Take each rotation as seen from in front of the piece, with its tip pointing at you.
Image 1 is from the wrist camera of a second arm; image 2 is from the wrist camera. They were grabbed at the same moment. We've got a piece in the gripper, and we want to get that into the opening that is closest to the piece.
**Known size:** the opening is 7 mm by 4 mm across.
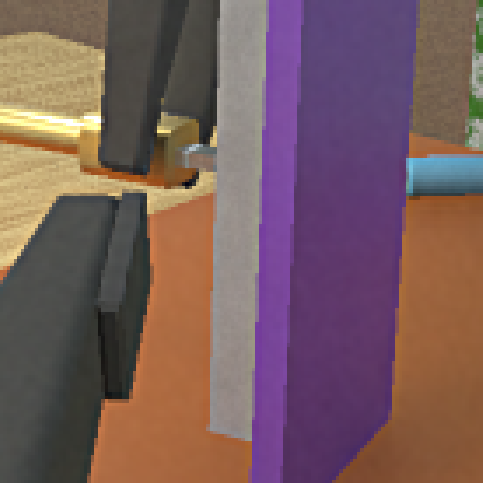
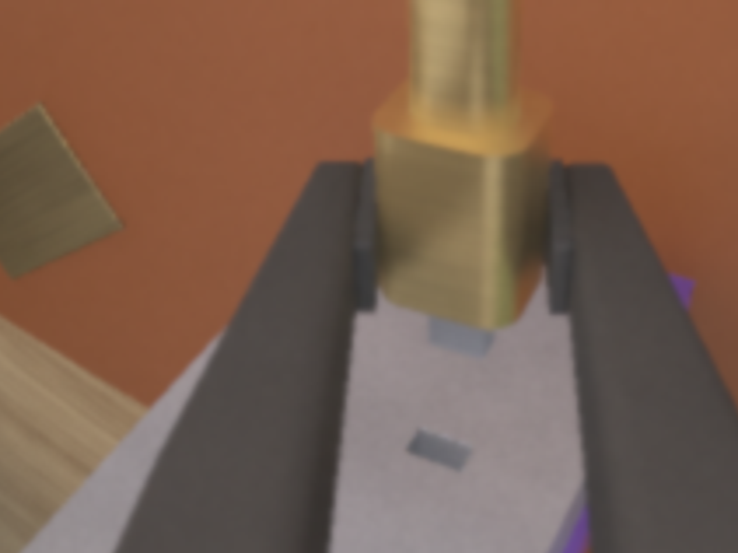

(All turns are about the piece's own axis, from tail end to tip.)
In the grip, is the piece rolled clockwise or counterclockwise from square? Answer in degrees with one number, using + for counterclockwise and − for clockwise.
22.1
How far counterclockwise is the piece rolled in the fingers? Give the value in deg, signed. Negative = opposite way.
22.1
